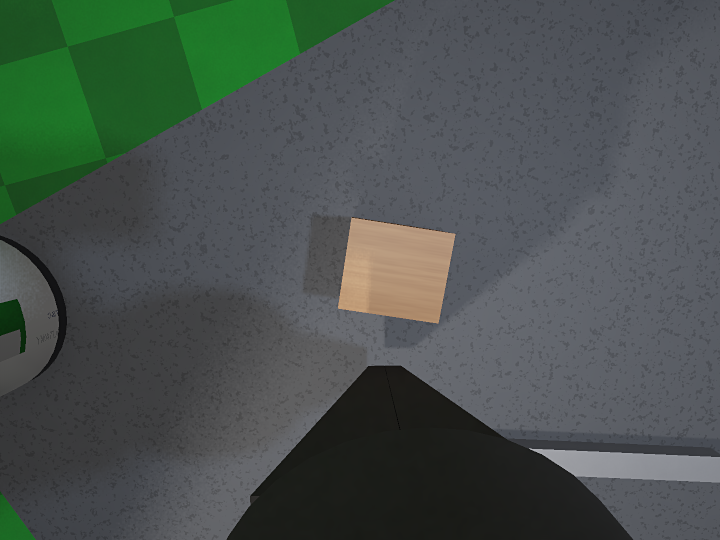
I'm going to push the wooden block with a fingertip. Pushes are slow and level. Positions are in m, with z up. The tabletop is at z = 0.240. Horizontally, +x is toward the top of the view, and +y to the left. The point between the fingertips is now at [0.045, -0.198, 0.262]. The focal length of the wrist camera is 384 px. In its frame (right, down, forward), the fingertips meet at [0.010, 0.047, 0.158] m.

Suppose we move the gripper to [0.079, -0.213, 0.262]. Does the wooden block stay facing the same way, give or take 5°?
No.

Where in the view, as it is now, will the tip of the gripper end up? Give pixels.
[423, 302]

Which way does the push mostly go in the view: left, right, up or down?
up

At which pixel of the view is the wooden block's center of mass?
[392, 266]

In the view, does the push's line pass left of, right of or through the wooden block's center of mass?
Right of it

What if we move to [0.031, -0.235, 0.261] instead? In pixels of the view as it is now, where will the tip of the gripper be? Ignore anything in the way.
[472, 412]
